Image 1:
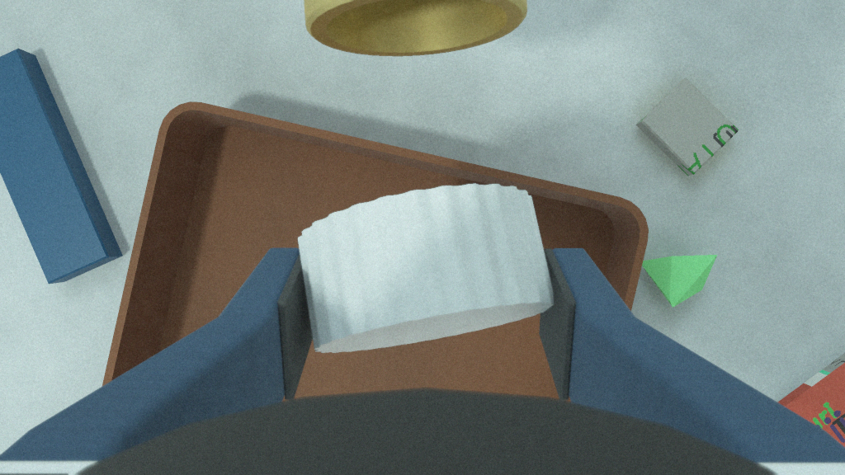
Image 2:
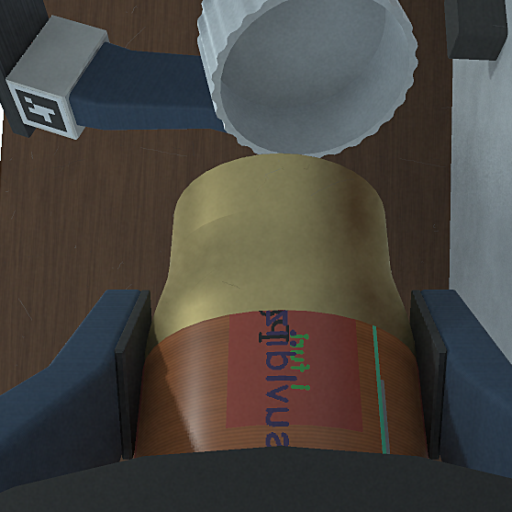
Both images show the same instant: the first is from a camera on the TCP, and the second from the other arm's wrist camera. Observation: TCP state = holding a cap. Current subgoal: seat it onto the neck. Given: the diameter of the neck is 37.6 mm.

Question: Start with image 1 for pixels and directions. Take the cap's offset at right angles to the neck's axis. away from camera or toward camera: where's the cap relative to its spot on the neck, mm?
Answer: away from camera, 7.5 mm
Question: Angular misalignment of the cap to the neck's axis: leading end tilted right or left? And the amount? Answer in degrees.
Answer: left, 7°
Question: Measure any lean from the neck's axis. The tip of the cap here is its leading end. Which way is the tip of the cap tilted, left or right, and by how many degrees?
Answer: Left, 7 degrees
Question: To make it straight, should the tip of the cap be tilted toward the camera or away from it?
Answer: The tip should be tilted 12° toward the camera.
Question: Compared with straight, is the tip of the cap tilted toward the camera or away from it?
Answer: The tip is tilted 12° away from the camera.
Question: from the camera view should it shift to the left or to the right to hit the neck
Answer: to the right
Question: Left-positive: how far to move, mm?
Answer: -2.5 mm
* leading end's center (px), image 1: (415, 223)
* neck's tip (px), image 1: (416, 27)
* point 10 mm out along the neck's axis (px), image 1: (420, 85)
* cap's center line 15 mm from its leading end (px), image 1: (431, 304)
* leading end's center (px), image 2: (316, 79)
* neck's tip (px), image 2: (279, 220)
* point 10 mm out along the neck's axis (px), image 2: (279, 177)
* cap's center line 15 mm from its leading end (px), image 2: (299, 37)
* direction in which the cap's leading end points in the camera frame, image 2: [0.21, 0.74, -0.64]
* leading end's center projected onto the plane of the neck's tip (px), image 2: (321, 212)
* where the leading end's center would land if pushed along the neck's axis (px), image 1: (403, 41)
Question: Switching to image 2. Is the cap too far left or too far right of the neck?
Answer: right
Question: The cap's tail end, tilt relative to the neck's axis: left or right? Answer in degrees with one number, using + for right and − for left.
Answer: -12
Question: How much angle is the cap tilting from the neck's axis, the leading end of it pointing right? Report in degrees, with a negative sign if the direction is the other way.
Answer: 12
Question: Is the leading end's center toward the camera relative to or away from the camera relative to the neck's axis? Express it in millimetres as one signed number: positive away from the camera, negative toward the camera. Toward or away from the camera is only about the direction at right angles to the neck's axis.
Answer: -2.2
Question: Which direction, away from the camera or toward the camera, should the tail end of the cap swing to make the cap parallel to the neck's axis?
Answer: toward
